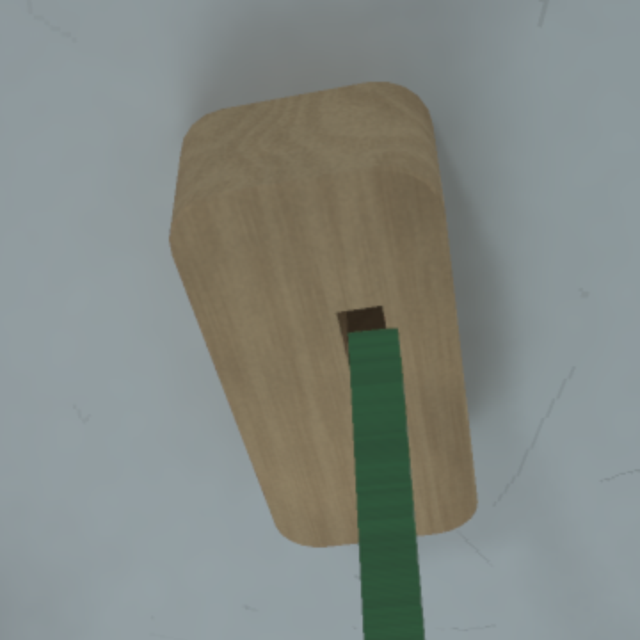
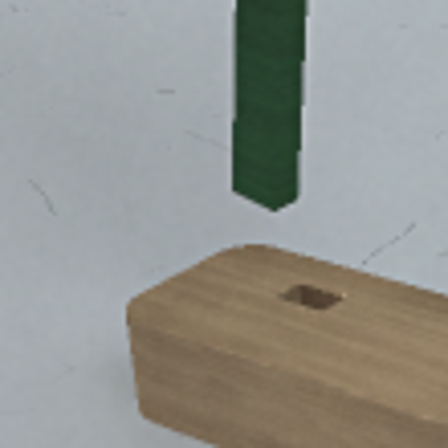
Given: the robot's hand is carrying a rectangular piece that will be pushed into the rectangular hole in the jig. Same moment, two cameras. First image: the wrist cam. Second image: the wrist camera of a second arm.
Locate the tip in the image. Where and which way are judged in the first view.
(376, 352)

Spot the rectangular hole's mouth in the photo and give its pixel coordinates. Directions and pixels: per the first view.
(365, 336)

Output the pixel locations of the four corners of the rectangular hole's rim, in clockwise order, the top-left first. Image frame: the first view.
(336, 313), (382, 306), (392, 359), (348, 365)

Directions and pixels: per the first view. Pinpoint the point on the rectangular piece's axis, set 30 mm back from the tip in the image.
(391, 570)

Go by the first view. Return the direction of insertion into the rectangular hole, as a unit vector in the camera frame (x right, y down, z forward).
[-0.01, -0.78, 0.62]

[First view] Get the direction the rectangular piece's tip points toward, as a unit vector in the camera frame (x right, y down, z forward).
[-0.03, -0.87, 0.49]

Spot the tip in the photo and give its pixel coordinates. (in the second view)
(264, 198)

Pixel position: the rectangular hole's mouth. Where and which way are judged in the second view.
(311, 296)

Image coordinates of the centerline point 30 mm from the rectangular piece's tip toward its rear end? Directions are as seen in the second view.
(270, 35)

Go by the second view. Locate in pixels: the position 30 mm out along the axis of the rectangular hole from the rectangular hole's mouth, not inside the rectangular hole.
(298, 132)

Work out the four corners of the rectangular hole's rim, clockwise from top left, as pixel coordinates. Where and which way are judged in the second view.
(275, 297), (299, 283), (346, 296), (322, 311)

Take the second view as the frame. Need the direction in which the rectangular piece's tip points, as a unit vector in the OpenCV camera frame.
[-0.08, 0.82, 0.57]

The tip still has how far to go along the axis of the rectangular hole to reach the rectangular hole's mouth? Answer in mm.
15 mm

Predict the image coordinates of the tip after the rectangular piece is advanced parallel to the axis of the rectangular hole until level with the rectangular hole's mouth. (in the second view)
(271, 277)

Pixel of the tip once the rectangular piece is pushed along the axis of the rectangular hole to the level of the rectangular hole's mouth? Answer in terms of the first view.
(371, 274)

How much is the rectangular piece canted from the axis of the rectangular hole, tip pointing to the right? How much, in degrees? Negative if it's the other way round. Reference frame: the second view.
-6

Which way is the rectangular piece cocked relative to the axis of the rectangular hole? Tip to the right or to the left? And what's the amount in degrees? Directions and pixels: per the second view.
left, 6 degrees

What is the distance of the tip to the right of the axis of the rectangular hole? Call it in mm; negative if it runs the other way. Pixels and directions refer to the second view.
-7

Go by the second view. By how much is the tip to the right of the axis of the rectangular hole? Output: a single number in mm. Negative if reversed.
-7

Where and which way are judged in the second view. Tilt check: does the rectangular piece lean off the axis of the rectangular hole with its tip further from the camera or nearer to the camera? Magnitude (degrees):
further, 6 degrees

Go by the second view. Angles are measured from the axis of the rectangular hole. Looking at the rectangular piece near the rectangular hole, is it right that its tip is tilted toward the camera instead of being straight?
No

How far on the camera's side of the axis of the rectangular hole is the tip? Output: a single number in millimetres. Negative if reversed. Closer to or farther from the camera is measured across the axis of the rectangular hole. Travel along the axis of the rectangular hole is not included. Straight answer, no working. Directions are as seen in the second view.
-9

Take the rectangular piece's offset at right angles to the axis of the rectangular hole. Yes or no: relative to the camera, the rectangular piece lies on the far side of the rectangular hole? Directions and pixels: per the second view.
Yes

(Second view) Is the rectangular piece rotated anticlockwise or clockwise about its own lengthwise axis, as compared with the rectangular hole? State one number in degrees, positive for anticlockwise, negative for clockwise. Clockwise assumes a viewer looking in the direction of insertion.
-3
